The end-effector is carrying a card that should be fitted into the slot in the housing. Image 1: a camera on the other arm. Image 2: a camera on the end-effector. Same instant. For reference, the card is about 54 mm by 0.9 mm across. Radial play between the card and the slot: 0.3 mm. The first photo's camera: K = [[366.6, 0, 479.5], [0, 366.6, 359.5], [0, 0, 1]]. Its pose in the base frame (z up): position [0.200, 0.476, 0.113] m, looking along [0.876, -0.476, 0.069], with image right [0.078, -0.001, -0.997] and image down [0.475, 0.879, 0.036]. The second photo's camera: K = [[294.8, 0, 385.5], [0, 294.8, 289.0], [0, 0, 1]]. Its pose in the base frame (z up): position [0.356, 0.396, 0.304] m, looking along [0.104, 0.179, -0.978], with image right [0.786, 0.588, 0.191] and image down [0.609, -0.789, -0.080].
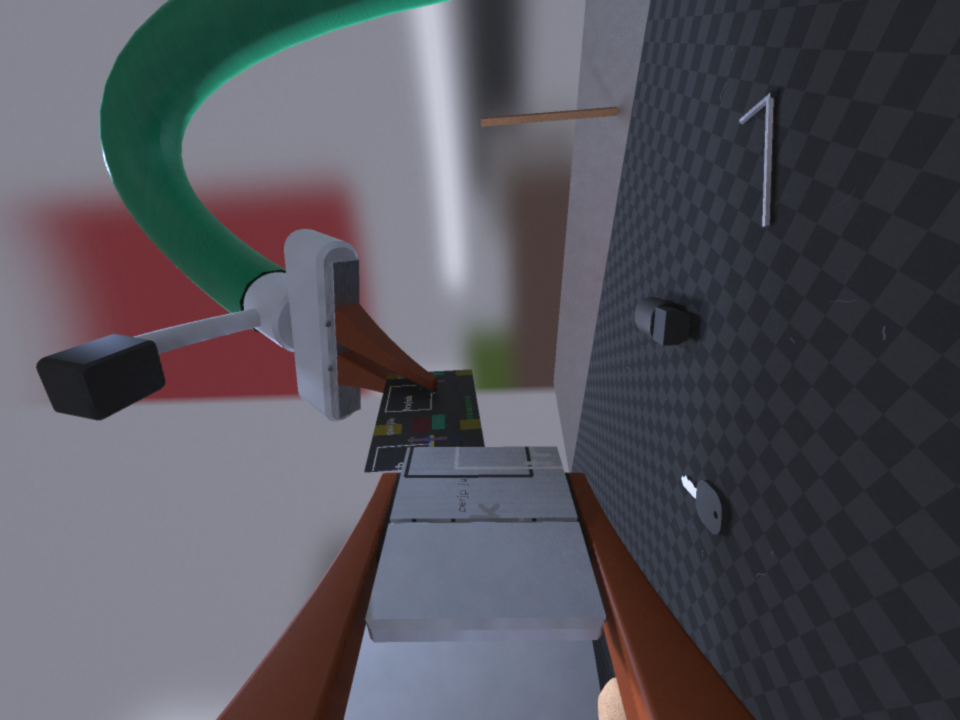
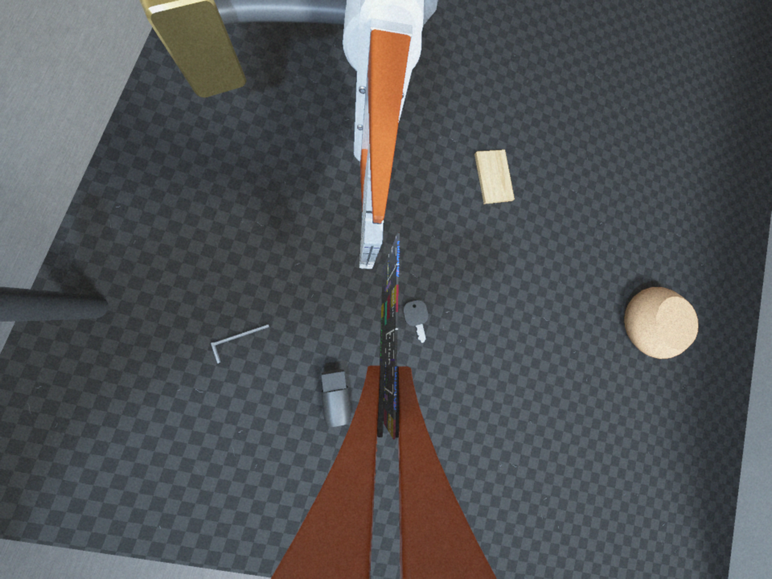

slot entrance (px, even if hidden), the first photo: (482, 454)
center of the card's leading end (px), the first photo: (426, 467)
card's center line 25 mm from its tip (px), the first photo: (428, 431)
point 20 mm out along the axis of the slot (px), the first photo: (481, 425)
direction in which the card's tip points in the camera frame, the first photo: [0.10, 0.46, -0.88]
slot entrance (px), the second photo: (368, 258)
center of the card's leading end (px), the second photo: (389, 253)
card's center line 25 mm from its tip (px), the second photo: (388, 298)
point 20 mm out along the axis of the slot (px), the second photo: (367, 289)
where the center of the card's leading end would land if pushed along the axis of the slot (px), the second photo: (389, 248)
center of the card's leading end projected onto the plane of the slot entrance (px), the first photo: (426, 472)

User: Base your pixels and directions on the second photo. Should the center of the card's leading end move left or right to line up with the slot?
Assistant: left

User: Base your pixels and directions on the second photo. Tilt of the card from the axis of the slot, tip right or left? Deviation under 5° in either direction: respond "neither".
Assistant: neither

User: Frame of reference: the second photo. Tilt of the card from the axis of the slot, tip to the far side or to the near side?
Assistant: far side

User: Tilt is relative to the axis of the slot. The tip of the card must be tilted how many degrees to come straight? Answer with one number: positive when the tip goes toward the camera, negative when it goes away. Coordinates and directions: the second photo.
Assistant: +5°

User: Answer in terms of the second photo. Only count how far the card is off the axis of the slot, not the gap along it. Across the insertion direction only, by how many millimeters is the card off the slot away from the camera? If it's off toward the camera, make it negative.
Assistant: -23 mm

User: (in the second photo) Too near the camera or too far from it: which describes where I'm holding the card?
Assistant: Too near the camera.

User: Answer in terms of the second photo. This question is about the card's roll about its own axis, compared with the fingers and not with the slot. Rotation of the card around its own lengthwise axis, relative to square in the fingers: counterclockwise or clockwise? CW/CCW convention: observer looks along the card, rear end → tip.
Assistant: clockwise
